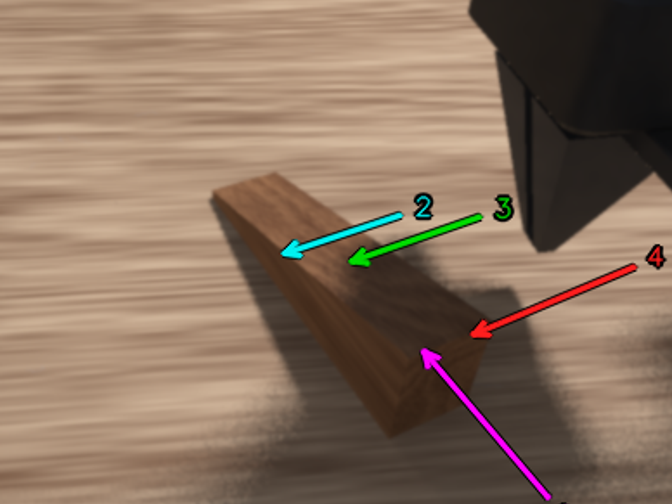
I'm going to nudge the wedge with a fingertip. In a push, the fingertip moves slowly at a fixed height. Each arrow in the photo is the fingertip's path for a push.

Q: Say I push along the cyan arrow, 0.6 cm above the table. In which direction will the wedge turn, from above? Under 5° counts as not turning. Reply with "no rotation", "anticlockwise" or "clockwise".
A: anticlockwise
